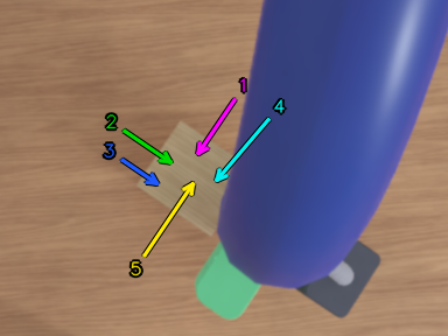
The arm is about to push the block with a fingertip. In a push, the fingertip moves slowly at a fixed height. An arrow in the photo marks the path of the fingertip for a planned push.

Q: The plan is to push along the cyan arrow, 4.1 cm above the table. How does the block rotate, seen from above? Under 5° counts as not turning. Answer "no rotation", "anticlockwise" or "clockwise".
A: clockwise
